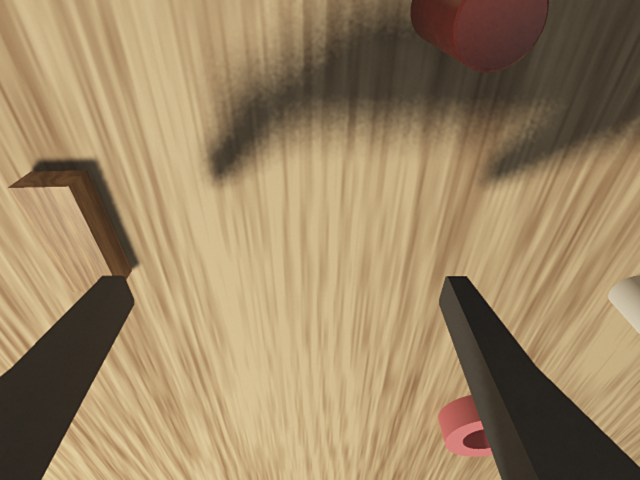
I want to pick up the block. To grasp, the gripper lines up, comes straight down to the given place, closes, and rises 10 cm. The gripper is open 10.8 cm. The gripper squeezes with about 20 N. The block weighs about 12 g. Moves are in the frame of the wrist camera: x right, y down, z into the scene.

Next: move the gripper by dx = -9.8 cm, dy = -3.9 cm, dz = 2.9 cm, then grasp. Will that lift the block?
Yes
